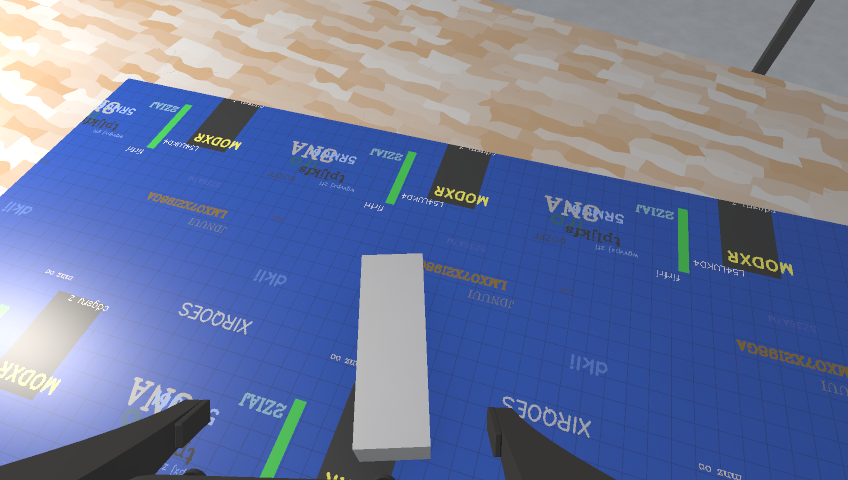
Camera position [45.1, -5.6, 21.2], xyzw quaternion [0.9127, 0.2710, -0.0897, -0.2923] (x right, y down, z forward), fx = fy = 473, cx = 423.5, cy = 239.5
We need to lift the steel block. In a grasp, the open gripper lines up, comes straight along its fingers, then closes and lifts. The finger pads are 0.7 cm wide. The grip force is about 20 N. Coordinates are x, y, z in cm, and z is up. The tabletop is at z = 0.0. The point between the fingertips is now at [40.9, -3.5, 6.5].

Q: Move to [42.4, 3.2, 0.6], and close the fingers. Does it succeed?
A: No.
